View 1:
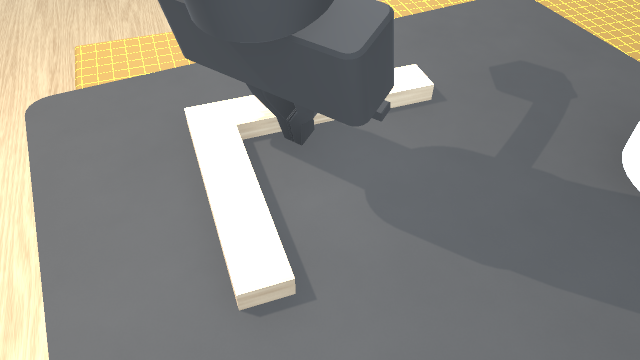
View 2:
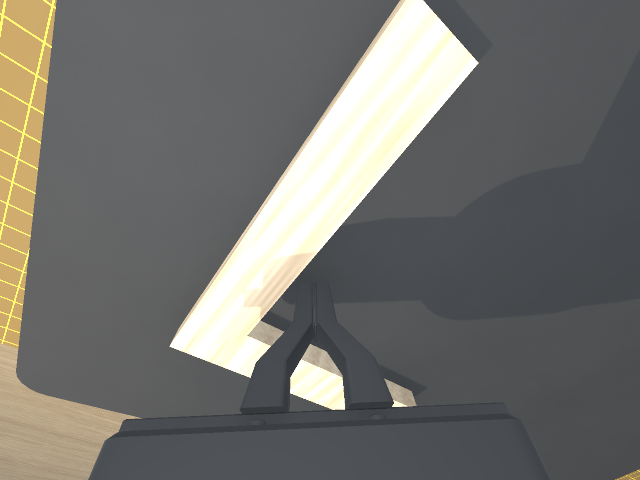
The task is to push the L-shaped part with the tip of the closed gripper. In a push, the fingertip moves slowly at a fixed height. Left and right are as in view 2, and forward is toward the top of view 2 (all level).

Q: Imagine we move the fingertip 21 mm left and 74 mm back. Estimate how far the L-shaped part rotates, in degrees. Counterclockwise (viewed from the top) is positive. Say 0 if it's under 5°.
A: 0
